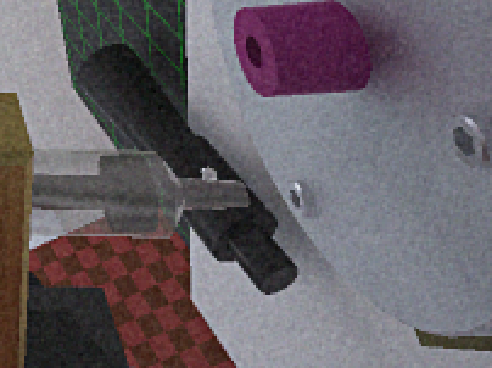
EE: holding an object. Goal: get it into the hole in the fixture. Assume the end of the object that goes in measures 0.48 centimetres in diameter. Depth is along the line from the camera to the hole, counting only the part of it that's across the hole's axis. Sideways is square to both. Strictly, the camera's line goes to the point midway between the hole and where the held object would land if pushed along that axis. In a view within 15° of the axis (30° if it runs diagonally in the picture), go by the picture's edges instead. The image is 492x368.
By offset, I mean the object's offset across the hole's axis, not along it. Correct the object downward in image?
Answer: No
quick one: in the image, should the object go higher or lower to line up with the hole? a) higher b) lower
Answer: a
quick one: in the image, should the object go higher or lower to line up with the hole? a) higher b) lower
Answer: a
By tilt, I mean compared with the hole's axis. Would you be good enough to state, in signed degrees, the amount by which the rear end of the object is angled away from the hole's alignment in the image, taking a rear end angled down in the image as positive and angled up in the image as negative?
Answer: -3.7°
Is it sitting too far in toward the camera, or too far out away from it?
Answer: Too far out away from it
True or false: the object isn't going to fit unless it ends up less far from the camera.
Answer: True
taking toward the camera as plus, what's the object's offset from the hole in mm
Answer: -17.3 mm
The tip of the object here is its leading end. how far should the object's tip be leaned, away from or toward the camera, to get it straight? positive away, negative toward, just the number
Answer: -3.7°
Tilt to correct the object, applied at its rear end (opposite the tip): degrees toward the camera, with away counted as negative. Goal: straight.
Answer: -3.7°
